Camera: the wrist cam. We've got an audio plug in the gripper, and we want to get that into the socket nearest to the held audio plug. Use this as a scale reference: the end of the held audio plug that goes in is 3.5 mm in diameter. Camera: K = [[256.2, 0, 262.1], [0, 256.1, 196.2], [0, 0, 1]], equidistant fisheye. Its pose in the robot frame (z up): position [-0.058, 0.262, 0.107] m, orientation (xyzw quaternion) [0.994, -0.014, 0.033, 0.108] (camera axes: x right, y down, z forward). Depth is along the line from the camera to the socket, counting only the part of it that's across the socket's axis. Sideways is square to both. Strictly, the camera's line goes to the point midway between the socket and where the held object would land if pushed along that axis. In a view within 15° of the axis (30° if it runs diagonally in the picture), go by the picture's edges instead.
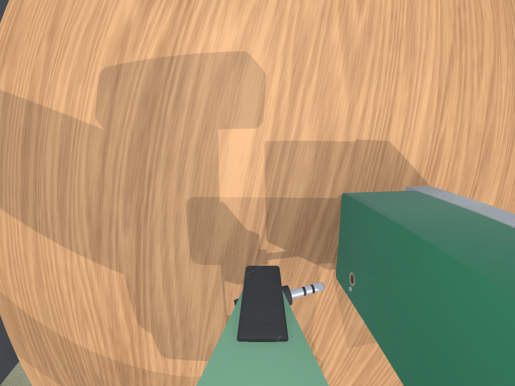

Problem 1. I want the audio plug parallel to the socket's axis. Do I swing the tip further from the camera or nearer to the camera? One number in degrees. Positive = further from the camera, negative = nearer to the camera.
-5
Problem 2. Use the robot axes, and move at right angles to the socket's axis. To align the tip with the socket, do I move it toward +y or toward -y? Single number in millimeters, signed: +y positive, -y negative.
0.9
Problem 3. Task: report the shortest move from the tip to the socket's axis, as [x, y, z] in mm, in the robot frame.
[0.0, 0.9, -0.8]
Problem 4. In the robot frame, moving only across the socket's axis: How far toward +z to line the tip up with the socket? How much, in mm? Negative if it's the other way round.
-0.8
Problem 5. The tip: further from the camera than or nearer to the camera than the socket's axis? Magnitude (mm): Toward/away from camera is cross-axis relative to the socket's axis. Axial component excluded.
0.2 mm nearer
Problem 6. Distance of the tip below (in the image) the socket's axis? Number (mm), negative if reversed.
1.2
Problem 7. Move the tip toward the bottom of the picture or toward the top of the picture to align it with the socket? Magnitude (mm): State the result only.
1.2 mm up
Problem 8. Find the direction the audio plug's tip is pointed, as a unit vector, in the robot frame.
[0.98, 0.09, -0.16]
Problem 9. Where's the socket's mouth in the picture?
[352, 279]
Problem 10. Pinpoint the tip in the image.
[323, 285]
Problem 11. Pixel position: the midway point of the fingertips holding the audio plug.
[262, 294]
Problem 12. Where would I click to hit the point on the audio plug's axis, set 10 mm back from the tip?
[299, 292]
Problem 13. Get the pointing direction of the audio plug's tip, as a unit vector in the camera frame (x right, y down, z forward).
[0.97, -0.16, 0.19]
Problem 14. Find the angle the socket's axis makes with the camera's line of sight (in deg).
68
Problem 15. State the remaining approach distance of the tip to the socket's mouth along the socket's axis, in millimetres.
12.5 mm
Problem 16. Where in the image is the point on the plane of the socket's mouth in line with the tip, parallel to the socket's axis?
[352, 282]
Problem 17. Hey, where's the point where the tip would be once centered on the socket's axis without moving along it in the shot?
[322, 282]
